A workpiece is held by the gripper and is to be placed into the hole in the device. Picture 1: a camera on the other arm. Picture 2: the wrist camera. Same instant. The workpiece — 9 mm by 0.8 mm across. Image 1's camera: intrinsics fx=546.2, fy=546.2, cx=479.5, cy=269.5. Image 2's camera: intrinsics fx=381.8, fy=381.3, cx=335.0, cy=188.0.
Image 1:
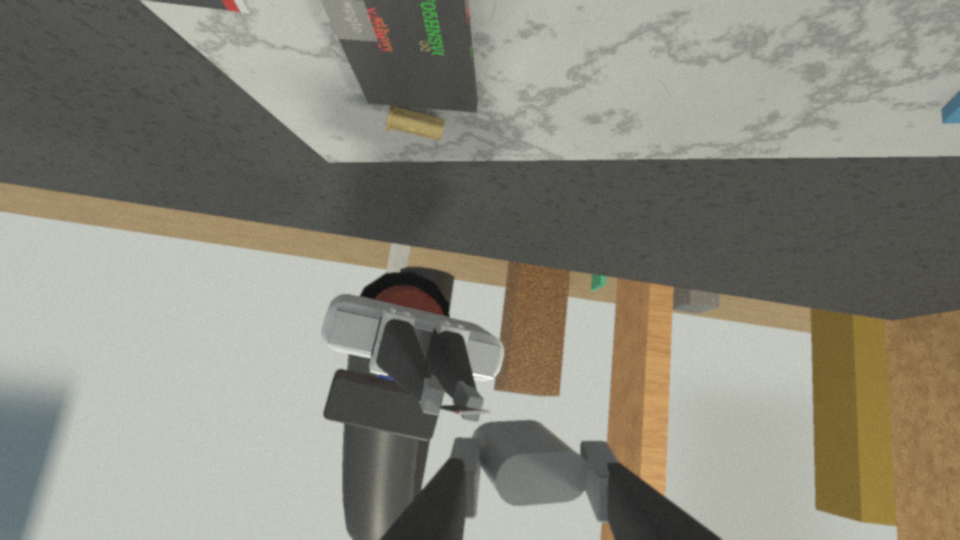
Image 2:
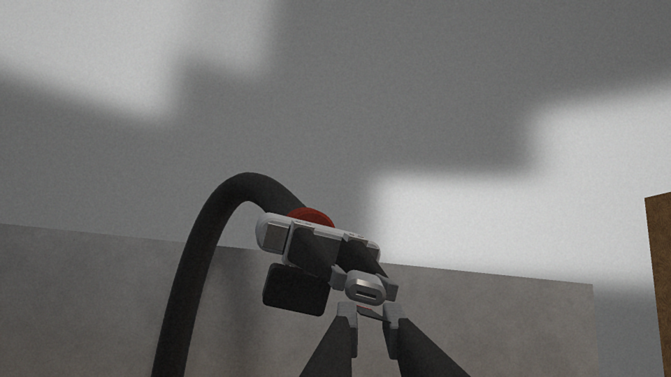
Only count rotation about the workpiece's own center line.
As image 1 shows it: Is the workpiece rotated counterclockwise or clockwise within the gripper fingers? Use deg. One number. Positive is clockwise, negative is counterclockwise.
-14
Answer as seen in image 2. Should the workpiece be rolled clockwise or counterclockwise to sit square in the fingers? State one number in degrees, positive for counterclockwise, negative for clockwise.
14
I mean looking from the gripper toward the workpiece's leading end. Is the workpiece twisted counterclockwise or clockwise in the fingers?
clockwise
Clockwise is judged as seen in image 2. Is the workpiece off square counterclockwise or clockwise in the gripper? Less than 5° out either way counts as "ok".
clockwise
